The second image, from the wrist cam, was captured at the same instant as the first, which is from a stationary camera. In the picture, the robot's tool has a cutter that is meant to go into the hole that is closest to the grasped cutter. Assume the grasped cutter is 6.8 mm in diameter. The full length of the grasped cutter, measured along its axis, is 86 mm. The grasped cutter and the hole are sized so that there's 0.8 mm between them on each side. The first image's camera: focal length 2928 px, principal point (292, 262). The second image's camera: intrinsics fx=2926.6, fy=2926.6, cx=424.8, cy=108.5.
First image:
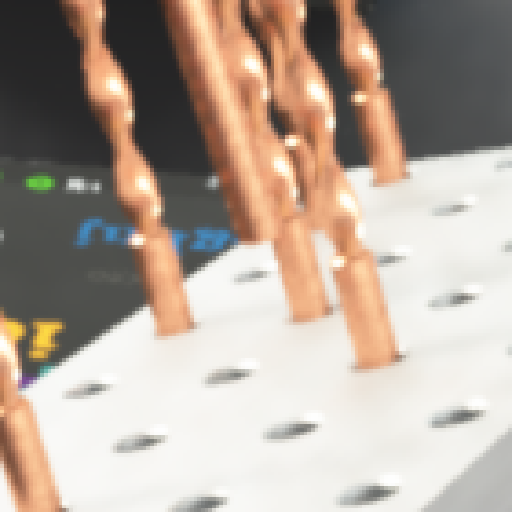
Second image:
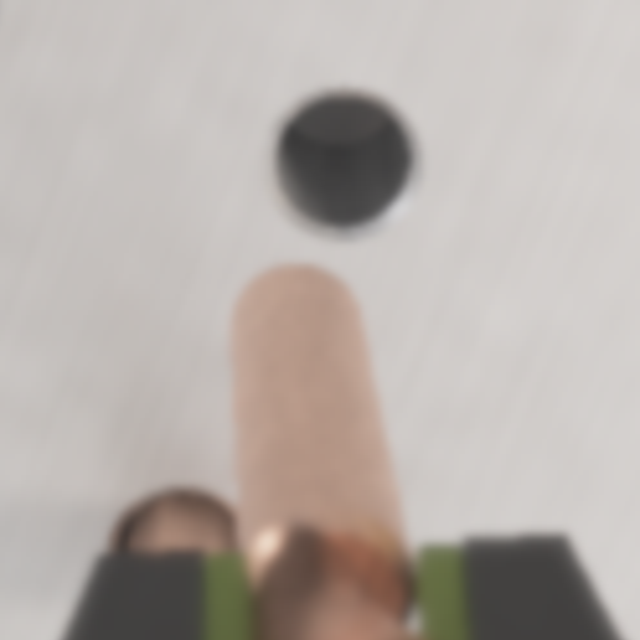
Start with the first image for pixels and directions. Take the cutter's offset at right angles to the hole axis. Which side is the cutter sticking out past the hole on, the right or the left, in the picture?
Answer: right

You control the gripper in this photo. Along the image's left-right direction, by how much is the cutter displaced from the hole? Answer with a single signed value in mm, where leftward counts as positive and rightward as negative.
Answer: -3.1 mm

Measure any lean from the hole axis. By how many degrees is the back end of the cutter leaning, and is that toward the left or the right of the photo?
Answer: 2.2°, toward the left.

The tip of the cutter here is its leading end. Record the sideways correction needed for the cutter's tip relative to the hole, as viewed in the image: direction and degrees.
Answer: Left, 2.2°

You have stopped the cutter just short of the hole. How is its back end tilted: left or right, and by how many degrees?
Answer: Left, 2.2°
